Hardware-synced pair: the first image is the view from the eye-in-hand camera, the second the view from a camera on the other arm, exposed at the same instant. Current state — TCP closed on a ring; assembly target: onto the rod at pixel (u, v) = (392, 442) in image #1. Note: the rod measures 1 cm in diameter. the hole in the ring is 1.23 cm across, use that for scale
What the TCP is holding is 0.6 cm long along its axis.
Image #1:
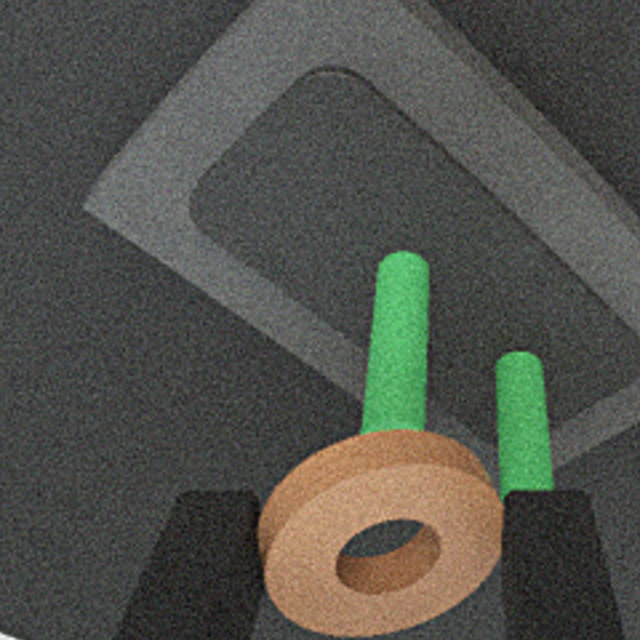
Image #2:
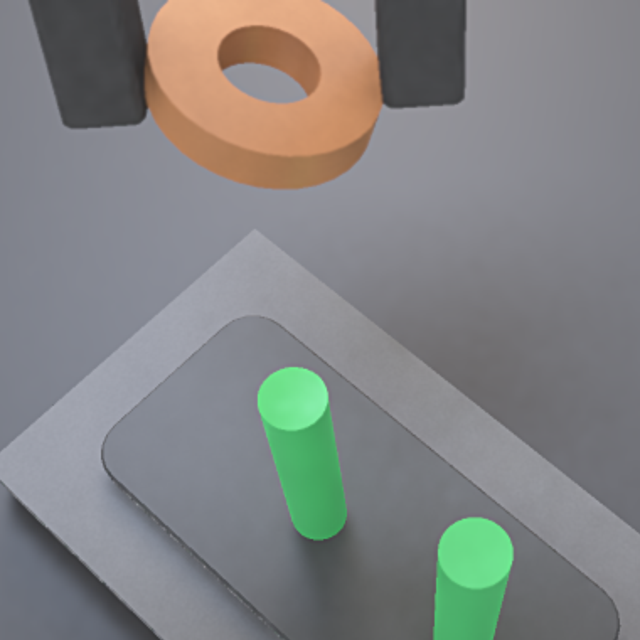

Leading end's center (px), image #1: (376, 521)
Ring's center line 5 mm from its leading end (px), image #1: (386, 552)
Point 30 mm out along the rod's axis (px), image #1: (383, 599)
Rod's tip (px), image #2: (292, 398)
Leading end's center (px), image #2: (261, 100)
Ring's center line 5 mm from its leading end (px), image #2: (268, 69)
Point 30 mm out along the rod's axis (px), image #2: (265, 281)
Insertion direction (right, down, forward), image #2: [0.02, 0.38, 0.92]
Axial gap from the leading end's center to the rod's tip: 34 mm
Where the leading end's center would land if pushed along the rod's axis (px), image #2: (291, 262)
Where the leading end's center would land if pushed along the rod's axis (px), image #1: (390, 330)
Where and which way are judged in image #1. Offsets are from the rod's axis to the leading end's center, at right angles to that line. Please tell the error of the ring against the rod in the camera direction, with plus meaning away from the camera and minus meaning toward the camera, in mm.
-23 mm
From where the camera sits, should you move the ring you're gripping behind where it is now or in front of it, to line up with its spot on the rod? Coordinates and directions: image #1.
Behind
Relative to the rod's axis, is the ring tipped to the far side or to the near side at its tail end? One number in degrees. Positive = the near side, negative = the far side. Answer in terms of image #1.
5.5
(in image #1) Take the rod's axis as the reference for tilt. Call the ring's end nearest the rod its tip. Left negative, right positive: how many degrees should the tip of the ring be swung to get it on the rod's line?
17.0°
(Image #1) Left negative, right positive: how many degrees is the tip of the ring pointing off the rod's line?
-17.0°
